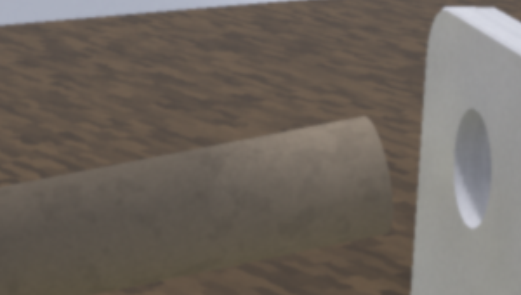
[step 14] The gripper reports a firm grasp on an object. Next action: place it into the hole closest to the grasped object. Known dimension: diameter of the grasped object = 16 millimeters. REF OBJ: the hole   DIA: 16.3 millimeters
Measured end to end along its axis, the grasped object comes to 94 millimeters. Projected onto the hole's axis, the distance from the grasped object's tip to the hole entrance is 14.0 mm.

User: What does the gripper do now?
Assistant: Tilt the object's tail end 10 deg toward the top of the picture, pivoting on its tip. Move the object 1 mm toward the top of the picture and 1 mm away from the viewer. Then guide it straight in.
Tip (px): (374, 175)
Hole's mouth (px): (471, 168)
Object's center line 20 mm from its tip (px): (230, 204)
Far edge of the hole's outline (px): (453, 168)
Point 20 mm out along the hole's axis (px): (329, 170)
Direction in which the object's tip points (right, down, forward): [0.96, -0.21, 0.19]
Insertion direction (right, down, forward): [0.97, -0.04, 0.24]
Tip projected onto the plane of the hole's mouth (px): (474, 173)
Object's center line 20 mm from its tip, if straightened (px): (227, 177)
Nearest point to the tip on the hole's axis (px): (372, 170)
